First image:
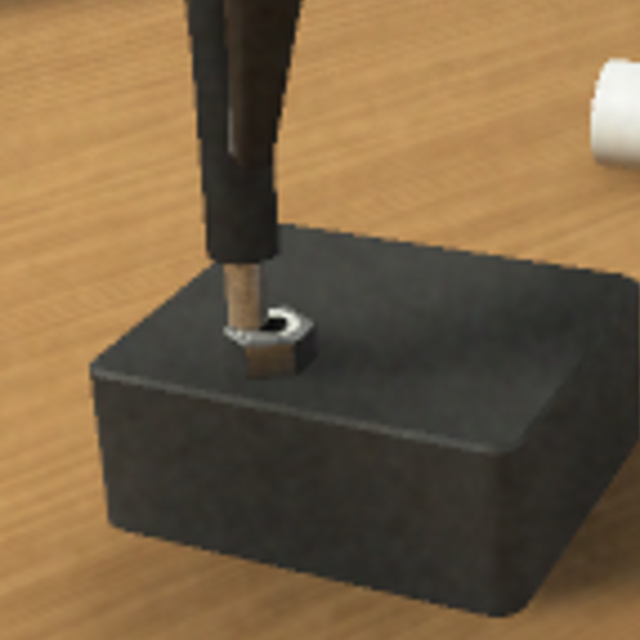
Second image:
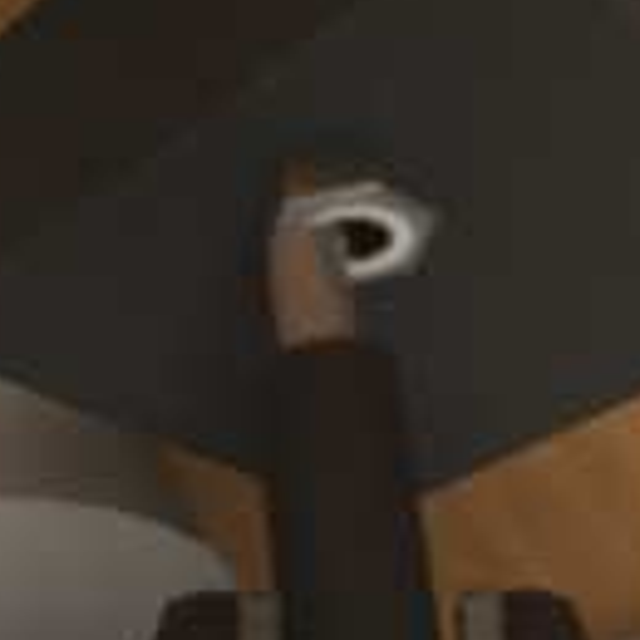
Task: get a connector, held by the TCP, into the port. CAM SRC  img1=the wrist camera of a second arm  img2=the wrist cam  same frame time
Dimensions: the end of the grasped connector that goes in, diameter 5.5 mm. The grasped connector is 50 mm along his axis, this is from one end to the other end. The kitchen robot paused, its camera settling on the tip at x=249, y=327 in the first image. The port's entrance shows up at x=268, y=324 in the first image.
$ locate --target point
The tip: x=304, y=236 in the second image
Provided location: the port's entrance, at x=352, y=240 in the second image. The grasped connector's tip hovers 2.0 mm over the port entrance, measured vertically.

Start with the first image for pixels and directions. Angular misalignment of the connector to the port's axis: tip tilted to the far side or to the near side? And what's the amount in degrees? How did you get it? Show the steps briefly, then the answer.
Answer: Tip at x=249, y=327
20 mm back along its center line: x=239, y=189
If it were straight, that would be at x=238, y=193
The difference has a component of 4.6 px to the far side
At about 2.86 px/mm, that's 4.6 / 2.86 = 1.6 mm
Its tail end leans asin(1.6 / 20) = 5° that way, so its tip points to the near side
Answer: Near side, 5°
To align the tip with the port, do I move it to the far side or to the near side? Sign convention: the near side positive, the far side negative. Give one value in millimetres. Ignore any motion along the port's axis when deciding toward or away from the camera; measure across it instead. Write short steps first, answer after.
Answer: The first image: tip at x=249, y=327, port at x=268, y=324
The second image: tip at x=304, y=236, port at x=352, y=240
Let g be the gap along the axis, d the offset away from the first image's camera, and s the offset to the right in the first image
s ≈ -2.7 mm
In the first image it looks -0.1 mm out along the axis: 0.9 g + 0.45 d = -0.1
In the second image it looks -3.3 mm across the axis (right is positive): 0.96 d - 0.29 s = -3.3
Solving: g = 2.0 mm, d = -4.3 mm
Answer: -4.3
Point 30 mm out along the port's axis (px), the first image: x=252, y=124
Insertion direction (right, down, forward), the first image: [0.05, 0.89, 0.45]
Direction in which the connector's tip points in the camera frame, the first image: [0.05, 0.93, 0.38]
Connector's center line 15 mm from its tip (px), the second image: x=331, y=428
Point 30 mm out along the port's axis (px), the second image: x=378, y=632
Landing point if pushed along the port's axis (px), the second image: x=302, y=212
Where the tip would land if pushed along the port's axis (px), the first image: x=250, y=340
